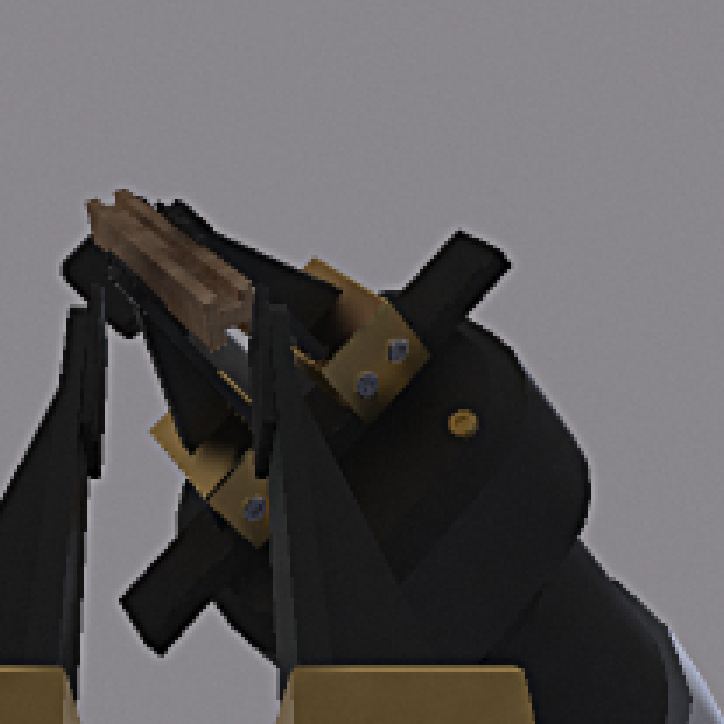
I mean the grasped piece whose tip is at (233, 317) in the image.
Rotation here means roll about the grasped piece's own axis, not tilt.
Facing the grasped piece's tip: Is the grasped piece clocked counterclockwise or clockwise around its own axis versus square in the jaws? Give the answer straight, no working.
Clockwise

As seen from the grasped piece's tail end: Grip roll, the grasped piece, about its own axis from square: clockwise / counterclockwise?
Counterclockwise

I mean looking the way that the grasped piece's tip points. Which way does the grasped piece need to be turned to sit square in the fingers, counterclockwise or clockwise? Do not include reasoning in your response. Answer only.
Clockwise
